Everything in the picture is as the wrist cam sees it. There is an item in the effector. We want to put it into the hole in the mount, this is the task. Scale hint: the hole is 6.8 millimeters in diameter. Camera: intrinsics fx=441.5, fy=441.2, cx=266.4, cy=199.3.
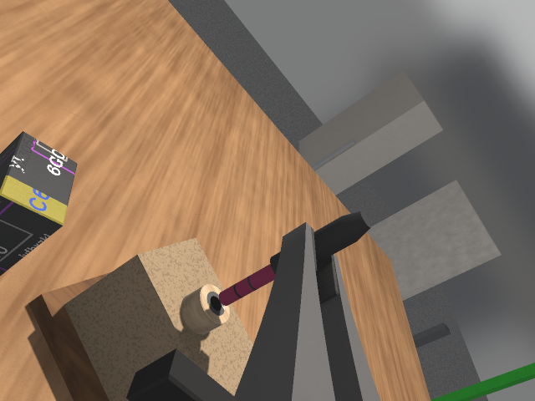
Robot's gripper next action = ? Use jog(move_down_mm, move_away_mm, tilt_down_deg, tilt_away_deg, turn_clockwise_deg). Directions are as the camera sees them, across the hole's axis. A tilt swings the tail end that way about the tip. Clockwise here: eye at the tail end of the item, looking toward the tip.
jog(0.0, 0.1, 0, 0, 0)
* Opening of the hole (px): (215, 303)
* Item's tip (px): (222, 299)
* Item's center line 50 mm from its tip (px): (320, 245)
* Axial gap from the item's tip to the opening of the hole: 3.8 mm
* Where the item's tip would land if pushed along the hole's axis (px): (215, 303)
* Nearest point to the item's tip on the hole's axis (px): (222, 299)
